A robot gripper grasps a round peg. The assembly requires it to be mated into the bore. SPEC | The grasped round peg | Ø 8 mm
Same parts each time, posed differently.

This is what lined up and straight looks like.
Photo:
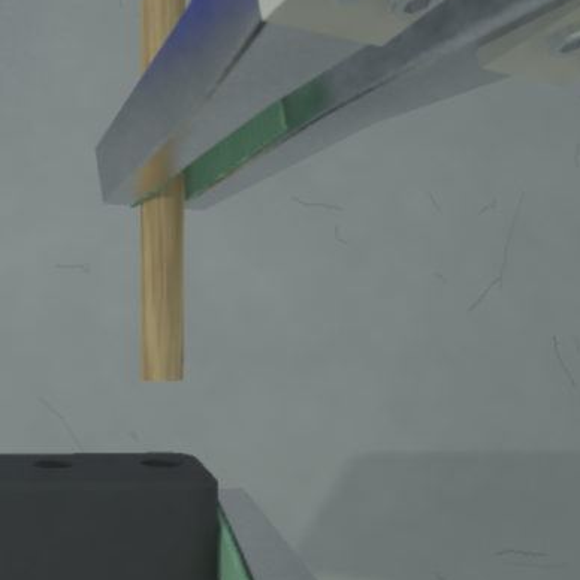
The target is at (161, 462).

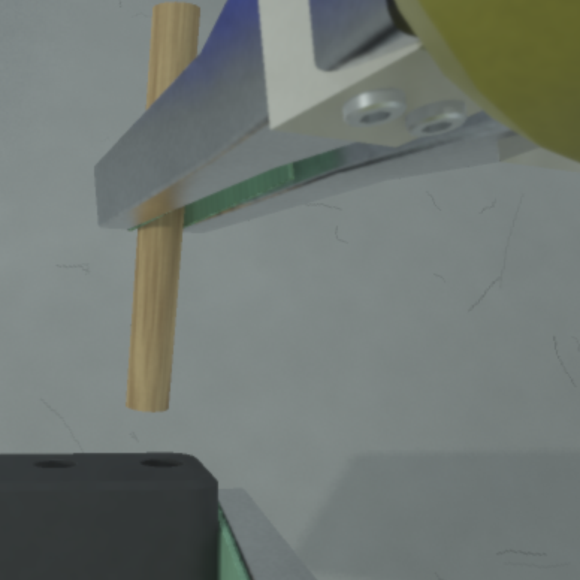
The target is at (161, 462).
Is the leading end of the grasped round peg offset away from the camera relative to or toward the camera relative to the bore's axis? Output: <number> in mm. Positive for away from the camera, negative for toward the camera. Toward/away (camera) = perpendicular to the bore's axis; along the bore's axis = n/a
-2
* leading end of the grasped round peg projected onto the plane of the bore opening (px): (147, 464)

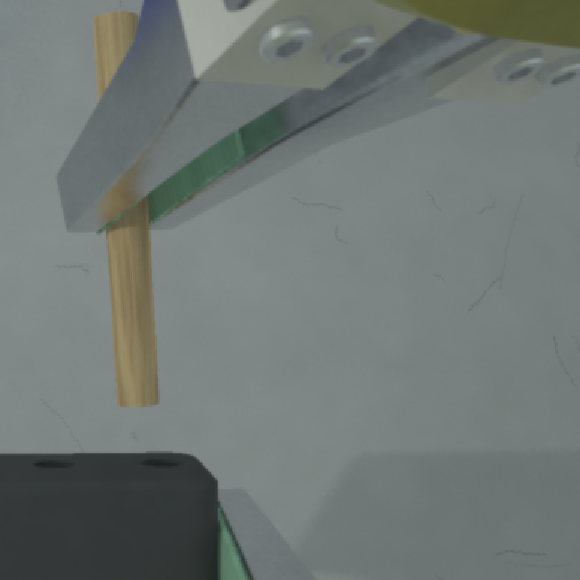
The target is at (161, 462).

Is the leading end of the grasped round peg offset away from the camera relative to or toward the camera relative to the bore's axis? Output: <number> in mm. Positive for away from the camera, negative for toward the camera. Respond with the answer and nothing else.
-1
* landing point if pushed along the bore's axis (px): (138, 463)

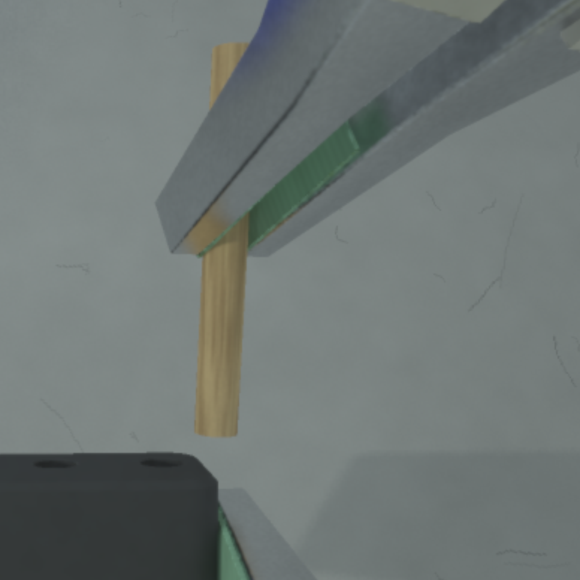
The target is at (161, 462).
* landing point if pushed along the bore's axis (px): (215, 462)

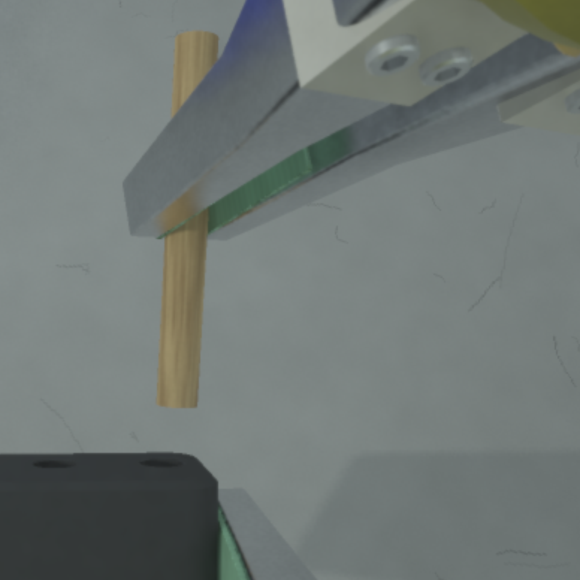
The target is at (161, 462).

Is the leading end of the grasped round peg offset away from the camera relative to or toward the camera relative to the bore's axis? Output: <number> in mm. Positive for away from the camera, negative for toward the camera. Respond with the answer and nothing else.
5
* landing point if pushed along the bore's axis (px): (176, 457)

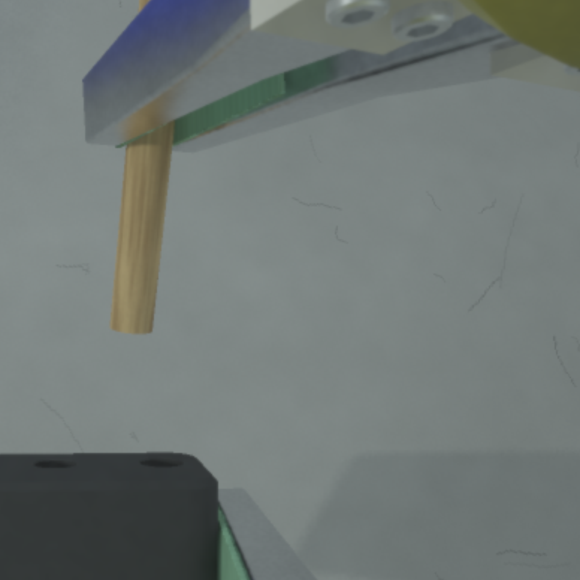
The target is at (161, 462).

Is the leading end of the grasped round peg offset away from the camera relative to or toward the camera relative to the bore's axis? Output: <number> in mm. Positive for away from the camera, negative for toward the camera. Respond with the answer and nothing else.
-1
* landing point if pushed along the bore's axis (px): (131, 463)

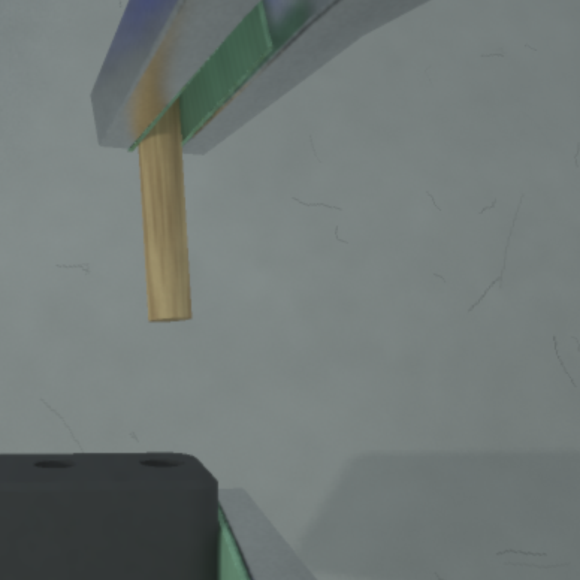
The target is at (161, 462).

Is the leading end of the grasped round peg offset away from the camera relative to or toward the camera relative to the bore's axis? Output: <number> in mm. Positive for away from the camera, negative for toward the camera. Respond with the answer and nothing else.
-2
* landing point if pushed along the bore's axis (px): (169, 464)

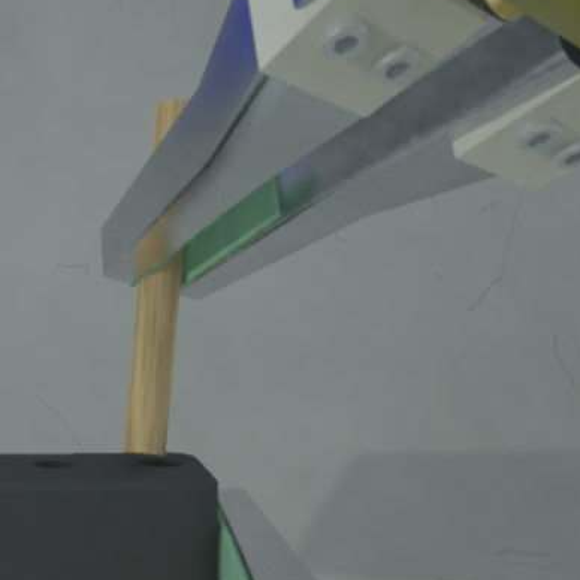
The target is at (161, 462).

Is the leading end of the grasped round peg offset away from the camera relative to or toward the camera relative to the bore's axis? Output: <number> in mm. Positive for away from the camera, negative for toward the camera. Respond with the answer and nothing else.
-2
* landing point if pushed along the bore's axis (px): (143, 464)
